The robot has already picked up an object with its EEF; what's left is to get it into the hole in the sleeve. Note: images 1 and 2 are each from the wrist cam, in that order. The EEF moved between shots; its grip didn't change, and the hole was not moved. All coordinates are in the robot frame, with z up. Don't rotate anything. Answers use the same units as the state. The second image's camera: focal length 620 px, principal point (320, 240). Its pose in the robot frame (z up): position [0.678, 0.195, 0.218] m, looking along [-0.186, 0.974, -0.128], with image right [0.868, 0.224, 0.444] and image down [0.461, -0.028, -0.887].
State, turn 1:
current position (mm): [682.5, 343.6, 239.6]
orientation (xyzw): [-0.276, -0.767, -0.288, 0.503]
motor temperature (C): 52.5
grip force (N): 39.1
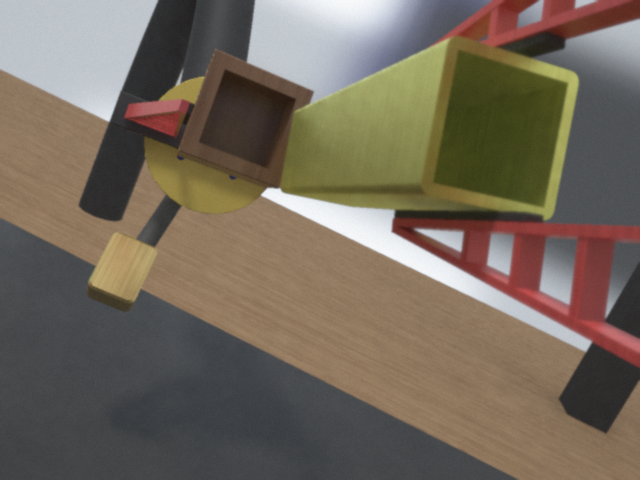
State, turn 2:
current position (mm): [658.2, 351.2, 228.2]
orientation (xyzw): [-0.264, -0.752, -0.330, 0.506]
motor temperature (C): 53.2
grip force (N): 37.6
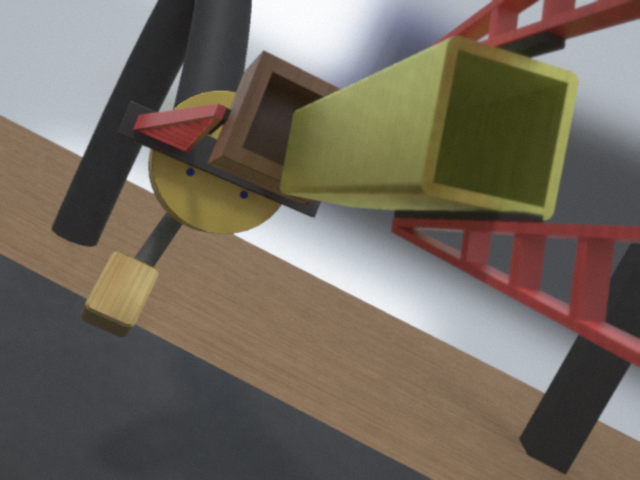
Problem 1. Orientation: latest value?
[-0.264, -0.752, -0.330, 0.506]
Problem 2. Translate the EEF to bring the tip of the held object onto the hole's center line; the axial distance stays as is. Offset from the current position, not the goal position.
[-12.5, -4.7, 7.9]
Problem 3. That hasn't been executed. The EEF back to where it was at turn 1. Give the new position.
[682.5, 343.6, 239.6]
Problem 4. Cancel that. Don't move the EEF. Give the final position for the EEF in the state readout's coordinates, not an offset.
[658.2, 351.2, 228.2]
